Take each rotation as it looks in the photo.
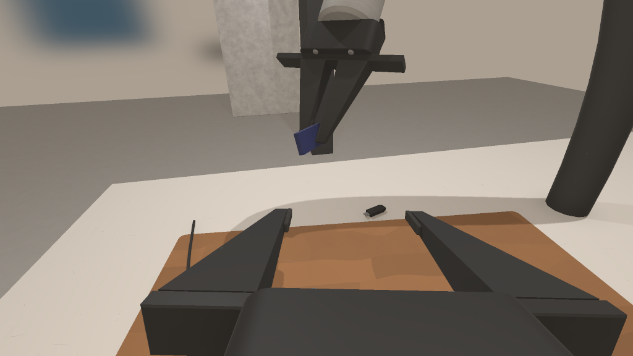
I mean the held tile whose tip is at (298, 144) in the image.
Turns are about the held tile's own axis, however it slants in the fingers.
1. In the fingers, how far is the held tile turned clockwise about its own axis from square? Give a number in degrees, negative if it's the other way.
-16
